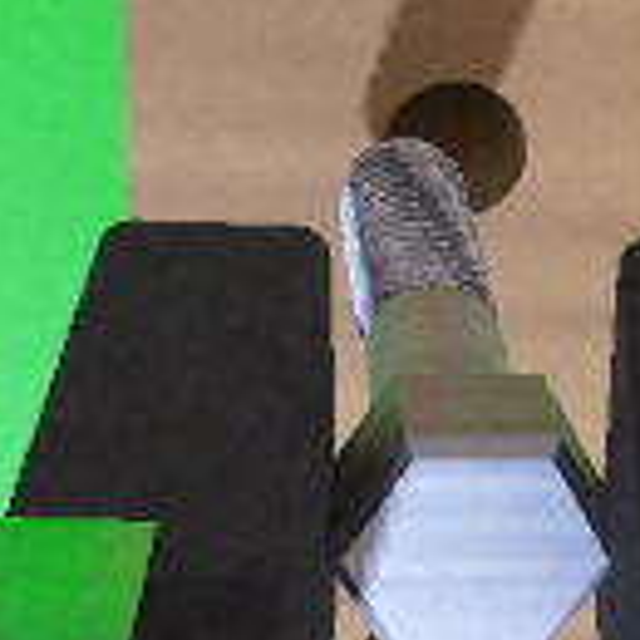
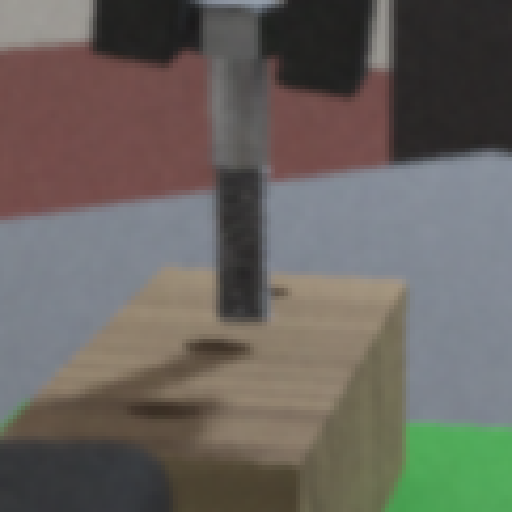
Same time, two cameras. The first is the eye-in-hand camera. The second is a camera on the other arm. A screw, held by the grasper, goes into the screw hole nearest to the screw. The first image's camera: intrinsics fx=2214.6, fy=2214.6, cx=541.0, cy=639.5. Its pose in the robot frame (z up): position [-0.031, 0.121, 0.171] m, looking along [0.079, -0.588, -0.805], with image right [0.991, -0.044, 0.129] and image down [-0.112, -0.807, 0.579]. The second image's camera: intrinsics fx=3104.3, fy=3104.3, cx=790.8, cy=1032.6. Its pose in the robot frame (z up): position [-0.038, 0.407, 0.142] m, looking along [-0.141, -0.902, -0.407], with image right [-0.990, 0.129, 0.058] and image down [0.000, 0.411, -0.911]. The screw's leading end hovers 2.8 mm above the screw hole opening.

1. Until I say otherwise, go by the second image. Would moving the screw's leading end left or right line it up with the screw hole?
Left
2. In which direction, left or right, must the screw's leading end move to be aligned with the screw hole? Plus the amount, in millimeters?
Left, 3 mm
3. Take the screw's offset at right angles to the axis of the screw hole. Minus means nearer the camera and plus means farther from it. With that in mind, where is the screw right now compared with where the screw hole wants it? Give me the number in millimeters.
+1 mm
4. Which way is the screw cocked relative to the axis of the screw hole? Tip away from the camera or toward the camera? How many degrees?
Away, 1 degree
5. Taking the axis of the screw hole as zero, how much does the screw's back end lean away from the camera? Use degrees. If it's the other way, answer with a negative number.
-1
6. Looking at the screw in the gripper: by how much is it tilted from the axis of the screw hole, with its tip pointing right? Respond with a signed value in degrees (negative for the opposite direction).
0
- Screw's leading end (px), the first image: (402, 196)
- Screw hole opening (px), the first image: (454, 150)
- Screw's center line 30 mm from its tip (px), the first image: (470, 533)
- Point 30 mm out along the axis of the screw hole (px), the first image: (534, 478)
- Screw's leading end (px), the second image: (243, 318)
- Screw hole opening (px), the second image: (216, 346)
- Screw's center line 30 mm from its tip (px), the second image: (237, 18)
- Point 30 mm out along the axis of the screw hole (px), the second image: (211, 46)
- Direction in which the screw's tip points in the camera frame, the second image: [-0.06, 0.90, 0.42]
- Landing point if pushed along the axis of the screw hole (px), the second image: (243, 345)
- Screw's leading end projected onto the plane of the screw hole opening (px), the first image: (397, 171)
